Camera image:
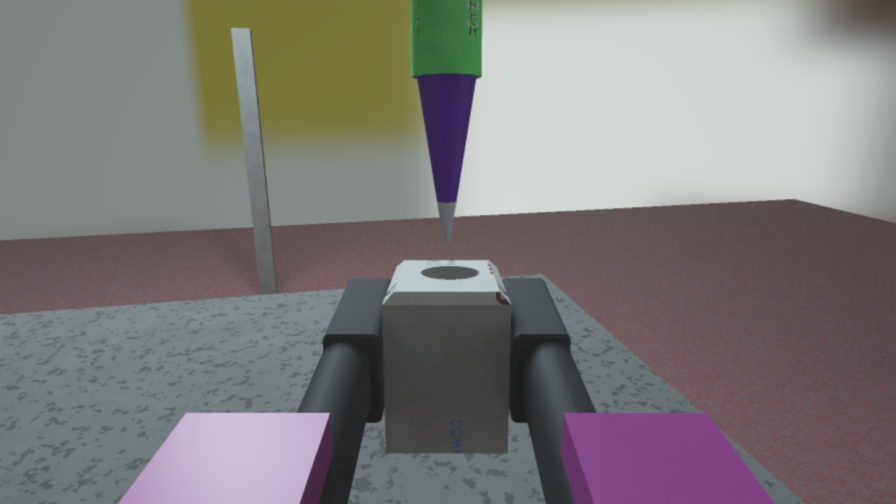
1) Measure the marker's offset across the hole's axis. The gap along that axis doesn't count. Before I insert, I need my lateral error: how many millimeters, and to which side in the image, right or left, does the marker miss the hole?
1 mm, left
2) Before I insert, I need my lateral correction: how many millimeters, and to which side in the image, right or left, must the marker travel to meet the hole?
1 mm, right
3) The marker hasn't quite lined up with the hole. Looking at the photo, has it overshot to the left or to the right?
It has overshot to the left.
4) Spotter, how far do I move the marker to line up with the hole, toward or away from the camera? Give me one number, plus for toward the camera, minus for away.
-19 mm
